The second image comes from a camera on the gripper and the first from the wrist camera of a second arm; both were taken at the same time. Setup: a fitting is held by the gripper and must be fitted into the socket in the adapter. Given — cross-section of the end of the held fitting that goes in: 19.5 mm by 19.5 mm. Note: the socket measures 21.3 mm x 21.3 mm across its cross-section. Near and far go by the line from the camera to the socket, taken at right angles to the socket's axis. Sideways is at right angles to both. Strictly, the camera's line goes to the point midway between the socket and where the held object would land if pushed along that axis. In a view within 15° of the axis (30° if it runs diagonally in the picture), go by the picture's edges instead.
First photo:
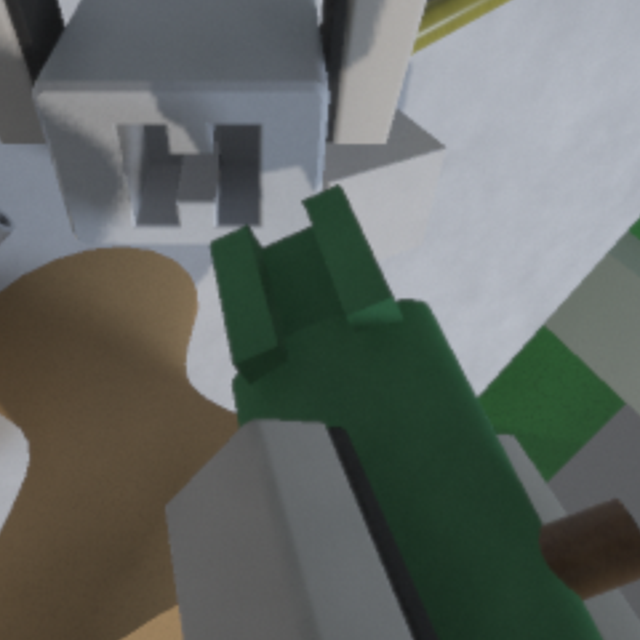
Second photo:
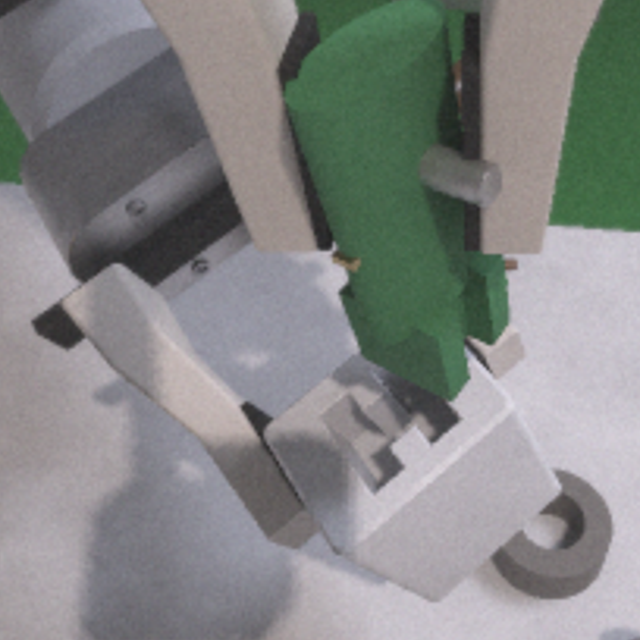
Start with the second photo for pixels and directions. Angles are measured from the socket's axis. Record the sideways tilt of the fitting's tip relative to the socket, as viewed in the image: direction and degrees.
Left, 12°
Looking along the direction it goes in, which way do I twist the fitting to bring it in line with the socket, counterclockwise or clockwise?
Twist it 22° clockwise.
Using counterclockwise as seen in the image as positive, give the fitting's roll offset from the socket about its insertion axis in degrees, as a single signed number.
22
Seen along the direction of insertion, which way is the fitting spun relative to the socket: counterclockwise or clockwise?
It's spun counterclockwise.
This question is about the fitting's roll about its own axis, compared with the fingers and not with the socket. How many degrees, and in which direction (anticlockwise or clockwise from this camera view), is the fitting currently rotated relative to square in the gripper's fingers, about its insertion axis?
31°, clockwise
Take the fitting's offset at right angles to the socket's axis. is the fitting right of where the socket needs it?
yes
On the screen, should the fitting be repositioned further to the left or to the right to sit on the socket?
It should be repositioned further to the left.
